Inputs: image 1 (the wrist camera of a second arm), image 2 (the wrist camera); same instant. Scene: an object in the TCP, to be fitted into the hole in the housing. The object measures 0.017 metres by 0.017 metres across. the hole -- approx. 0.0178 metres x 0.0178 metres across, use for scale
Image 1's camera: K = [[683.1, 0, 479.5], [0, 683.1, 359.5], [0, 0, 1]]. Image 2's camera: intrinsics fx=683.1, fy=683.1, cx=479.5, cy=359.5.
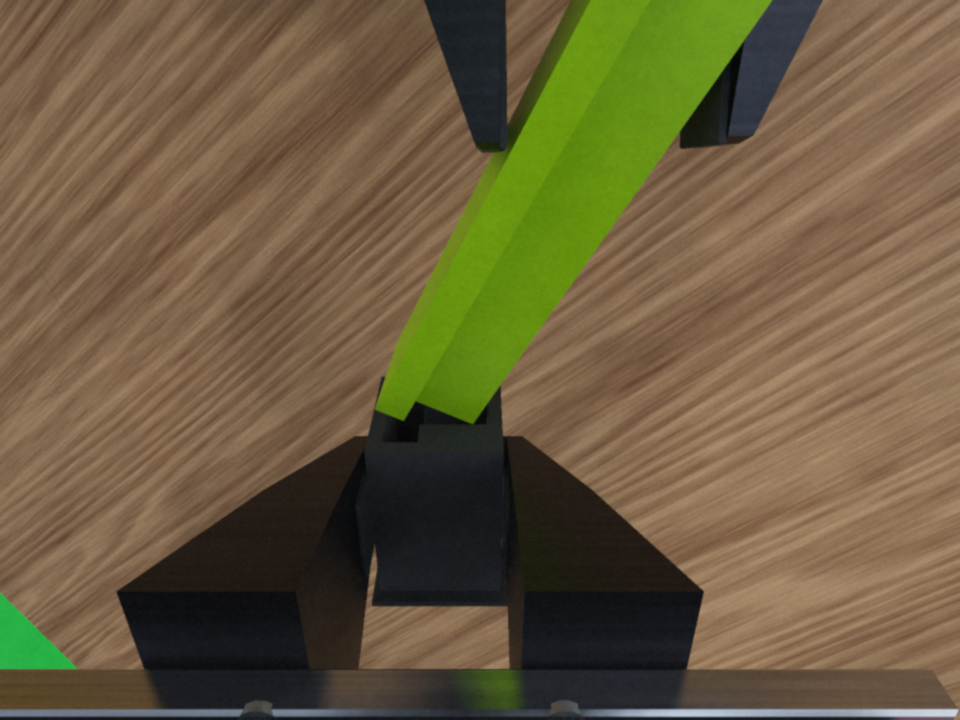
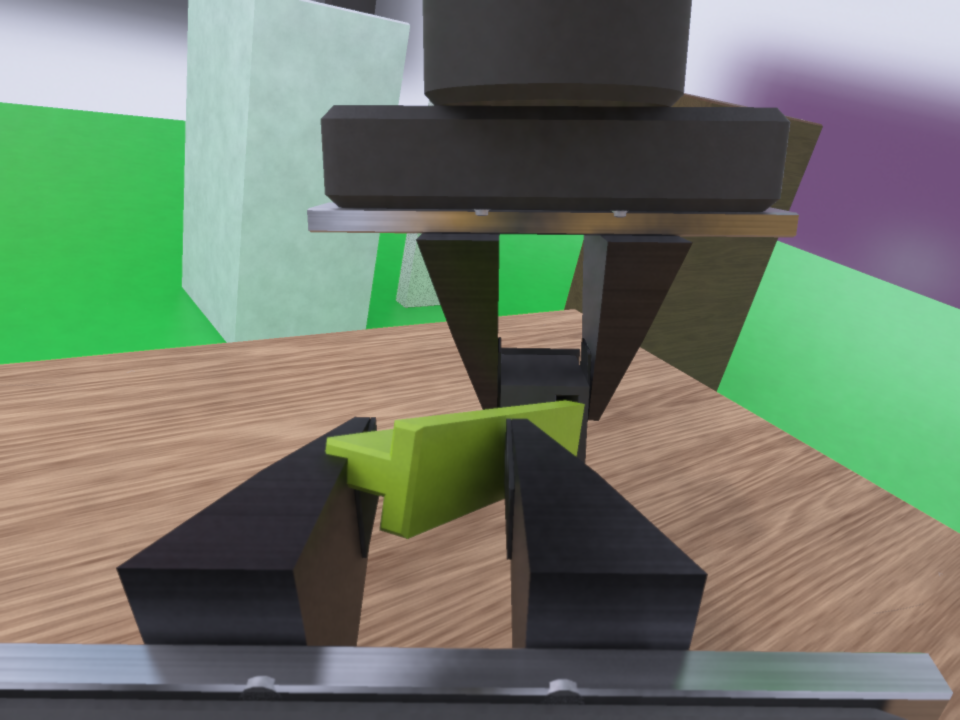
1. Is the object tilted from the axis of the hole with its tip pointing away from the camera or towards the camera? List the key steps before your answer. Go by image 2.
Tip at (549, 430)
50 mm back along its center line: (461, 449)
If it were straight, that would be at (567, 522)
The difference has a component of 76.4 px towards the camera
At about 4.84 px/mm, that's 76.4 / 4.84 = 15.8 mm
Its rear end leans asin(15.8 / 50) = 18° that way, so its tip points away from the camera
Final answer: away
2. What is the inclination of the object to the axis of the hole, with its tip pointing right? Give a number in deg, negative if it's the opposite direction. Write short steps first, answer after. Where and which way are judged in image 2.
Tip at (549, 430)
50 mm back along its center line: (461, 449)
If it were straight, that would be at (567, 522)
The difference has a component of 91.5 px left
At about 5.21 px/mm, that's 91.5 / 5.21 = 17.6 mm
Its rear end leans asin(17.6 / 50) = 21° that way, so its tip points right
Final answer: 21
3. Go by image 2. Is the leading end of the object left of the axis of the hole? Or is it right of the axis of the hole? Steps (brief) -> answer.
Tip at (549, 430), hole at (543, 427)
Gap along the axis ≈ 3.9 mm
Pushed straight in, it lands at (548, 425)
Its miss has a component of 5.0 px right
Scale that way ≈ 3.77 px/mm
Offset = 5.0 / 3.77 = 1.3 mm
Final answer: right
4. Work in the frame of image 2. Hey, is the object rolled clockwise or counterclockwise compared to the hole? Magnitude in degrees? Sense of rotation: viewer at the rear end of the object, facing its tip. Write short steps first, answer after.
Across its tip, its midline runs from (544, 459) to (553, 401)
Matched to the hole, that would run from (547, 459) to (551, 400)
So it's rolled about 5° clockwise
Final answer: clockwise, 5°
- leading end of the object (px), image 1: (429, 394)
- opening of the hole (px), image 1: (437, 410)
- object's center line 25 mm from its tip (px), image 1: (489, 296)
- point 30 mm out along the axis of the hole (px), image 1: (431, 255)
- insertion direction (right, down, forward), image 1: [0.00, 0.85, 0.52]
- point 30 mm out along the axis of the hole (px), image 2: (551, 473)
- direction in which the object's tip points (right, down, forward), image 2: [0.43, 0.02, 0.90]
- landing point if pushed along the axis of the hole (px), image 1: (430, 413)
